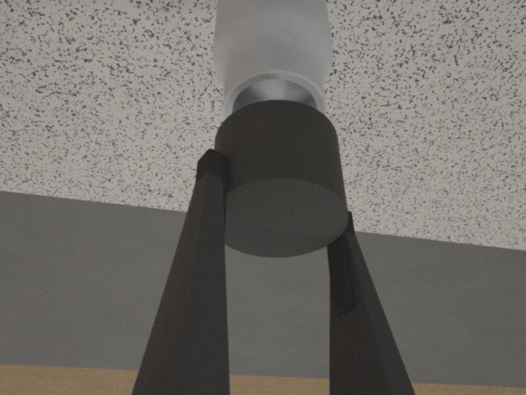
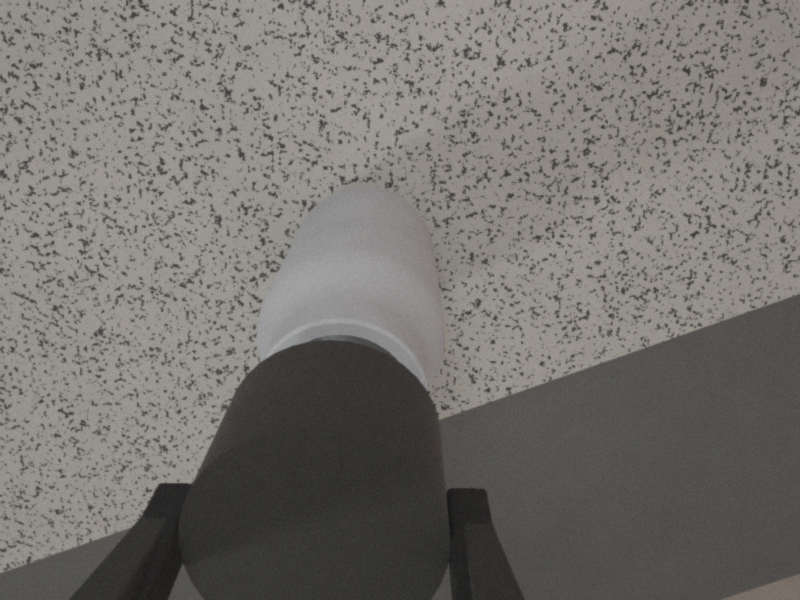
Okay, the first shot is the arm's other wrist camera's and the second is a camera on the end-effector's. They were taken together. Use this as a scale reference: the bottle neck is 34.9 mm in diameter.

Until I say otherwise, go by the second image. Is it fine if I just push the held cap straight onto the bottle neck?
Yes. It's lined up and straight, so push it straight on.
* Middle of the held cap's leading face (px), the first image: [276, 146]
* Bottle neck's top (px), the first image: [274, 113]
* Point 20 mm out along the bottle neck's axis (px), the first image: [276, 157]
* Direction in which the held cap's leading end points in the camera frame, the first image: [-0.01, -0.80, 0.60]
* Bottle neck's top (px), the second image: [341, 400]
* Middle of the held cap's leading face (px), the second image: [333, 437]
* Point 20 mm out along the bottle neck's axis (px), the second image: [332, 455]
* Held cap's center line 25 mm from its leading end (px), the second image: [318, 526]
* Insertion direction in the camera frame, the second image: [0.00, -0.36, 0.93]
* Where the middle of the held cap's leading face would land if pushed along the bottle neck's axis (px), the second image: [339, 399]
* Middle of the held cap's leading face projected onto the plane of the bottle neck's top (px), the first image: [275, 114]
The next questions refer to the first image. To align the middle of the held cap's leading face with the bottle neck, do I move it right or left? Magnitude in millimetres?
0 mm
